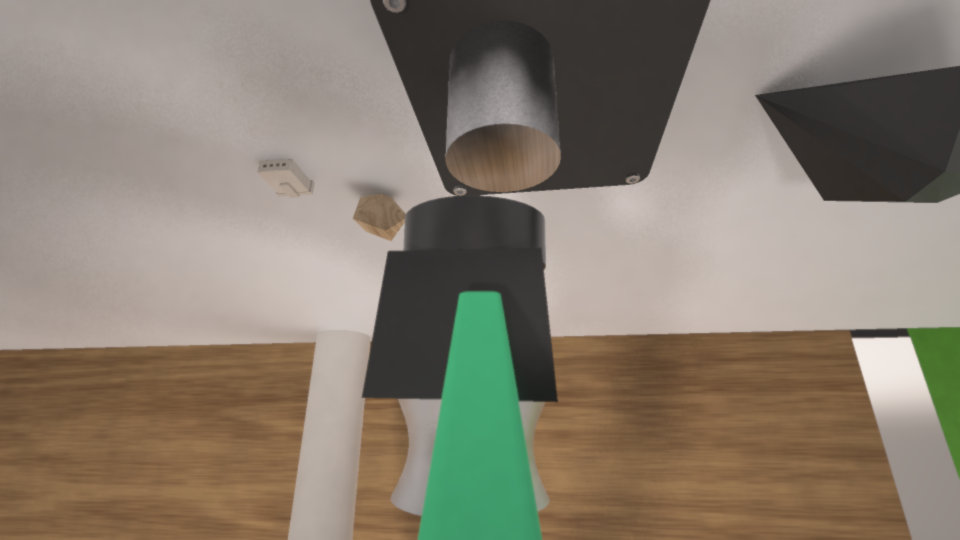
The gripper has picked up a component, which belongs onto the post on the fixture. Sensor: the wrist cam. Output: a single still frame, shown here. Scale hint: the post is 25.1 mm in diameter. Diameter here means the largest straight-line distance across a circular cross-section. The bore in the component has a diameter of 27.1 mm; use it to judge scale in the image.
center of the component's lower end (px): (475, 221)
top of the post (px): (502, 161)
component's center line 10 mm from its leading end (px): (474, 266)
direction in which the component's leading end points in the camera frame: [0.01, -0.98, 0.22]
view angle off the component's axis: 71.2 degrees
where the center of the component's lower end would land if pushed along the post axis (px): (475, 167)

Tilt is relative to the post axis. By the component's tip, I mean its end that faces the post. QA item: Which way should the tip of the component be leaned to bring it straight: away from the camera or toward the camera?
The tip should be leaned 9.0° away from the camera.

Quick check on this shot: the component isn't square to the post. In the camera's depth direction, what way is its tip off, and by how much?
Toward the camera, 9.0°

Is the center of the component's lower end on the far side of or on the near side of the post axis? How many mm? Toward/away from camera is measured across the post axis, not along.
2.0 mm to the far side

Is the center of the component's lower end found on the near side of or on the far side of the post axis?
far side

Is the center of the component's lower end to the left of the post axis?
yes

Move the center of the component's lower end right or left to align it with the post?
right
